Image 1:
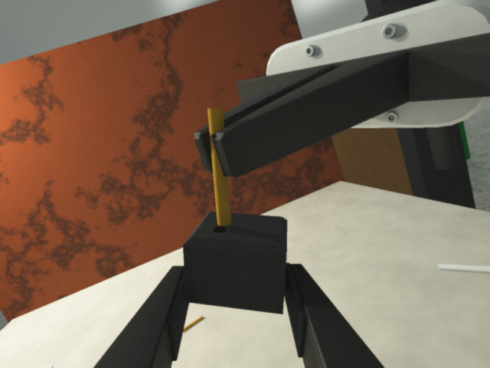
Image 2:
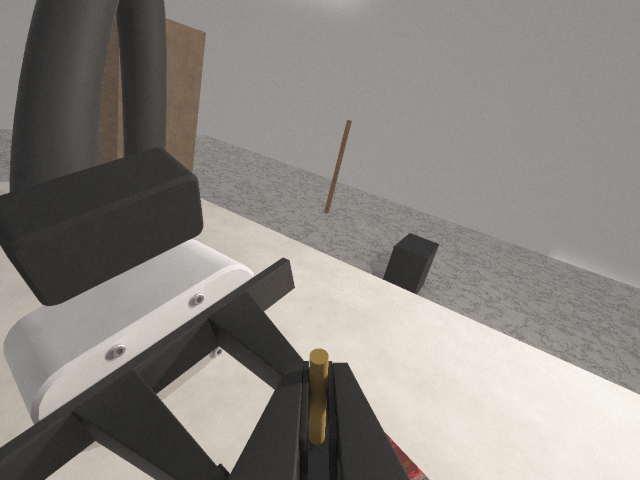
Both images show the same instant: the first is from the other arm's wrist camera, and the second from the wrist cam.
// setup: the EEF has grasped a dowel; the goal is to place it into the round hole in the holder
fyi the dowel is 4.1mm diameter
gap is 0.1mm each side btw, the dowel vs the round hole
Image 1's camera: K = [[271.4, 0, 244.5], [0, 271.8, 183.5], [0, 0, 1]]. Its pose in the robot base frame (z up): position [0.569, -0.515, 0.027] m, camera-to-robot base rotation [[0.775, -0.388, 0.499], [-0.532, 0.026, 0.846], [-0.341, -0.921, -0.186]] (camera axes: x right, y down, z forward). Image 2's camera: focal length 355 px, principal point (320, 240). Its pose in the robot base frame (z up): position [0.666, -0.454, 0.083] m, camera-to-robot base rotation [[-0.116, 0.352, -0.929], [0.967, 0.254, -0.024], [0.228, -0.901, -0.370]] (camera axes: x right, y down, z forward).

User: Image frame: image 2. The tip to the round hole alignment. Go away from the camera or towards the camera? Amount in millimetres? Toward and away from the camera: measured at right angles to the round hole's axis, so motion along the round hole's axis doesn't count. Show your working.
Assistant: Image 2: tip at (316, 436), round hole at (316, 433)
Image 1: tip at (224, 223), round hole at (220, 229)
Let g be the gap along the axis, d the offset away from image 2's camera, and s the offset to the right in image 2
s ≈ -0.1 mm
In image 2 it looks -0.8 mm out along the axis: 0.46 g + 0.89 d = -0.8
In image 1 it looks 1.7 mm out along the axis: 0.9 g - 0.32 d + 0.29 s = 1.7
Solving: g = 1.4 mm, d = -1.6 mm
Final answer: 1.6 mm away

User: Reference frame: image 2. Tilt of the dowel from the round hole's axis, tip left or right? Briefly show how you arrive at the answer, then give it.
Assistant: Tip at (316, 436)
30 mm back along its center line: (318, 362)
If it were straight, that would be at (305, 364)
The difference has a component of 13.3 px right
At about 4.74 px/mm, that's 13.3 / 4.74 = 2.8 mm
Its rear end leans asin(2.8 / 30) = 5° that way, so its tip points left
Final answer: left
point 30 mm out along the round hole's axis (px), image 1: (219, 122)
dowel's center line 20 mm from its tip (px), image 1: (219, 154)
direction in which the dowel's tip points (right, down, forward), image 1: [0.06, 0.97, 0.22]
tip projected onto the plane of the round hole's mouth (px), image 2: (317, 439)
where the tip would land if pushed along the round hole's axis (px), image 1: (224, 227)
